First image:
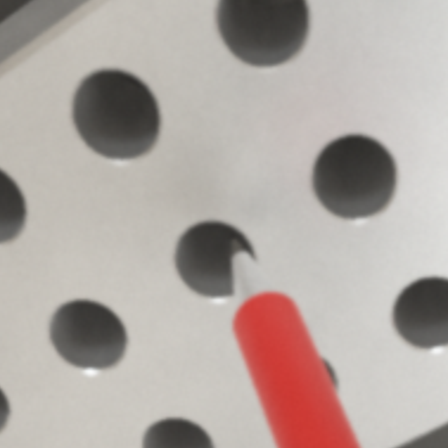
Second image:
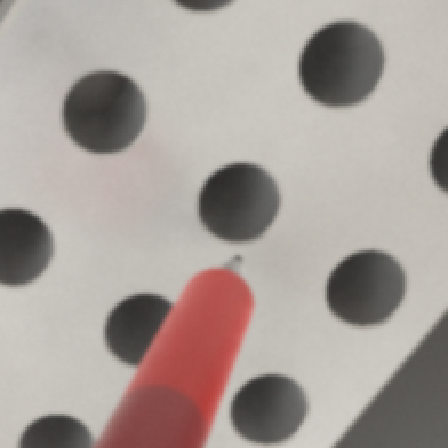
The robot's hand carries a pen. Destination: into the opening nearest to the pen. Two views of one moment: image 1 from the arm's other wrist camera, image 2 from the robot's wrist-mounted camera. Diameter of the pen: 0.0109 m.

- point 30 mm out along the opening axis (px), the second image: [277, 257]
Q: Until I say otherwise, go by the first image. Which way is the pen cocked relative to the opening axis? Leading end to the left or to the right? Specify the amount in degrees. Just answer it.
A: 17° left
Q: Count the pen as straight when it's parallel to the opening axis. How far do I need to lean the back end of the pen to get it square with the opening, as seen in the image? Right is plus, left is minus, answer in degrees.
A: -17°
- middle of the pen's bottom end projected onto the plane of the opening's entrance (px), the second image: [231, 246]
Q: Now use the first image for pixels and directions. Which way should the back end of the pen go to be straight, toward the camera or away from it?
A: Toward the camera, by 5°.
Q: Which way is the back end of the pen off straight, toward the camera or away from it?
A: Away from the camera, by 5°.
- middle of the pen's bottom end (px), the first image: [233, 242]
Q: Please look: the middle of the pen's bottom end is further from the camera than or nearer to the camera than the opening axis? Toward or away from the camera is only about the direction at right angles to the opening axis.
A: nearer
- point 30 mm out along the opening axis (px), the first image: [199, 342]
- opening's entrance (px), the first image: [214, 262]
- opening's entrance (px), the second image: [239, 203]
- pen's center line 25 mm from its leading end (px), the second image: [216, 305]
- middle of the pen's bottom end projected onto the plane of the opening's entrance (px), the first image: [236, 226]
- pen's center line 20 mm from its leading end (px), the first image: [261, 309]
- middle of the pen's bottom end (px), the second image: [238, 257]
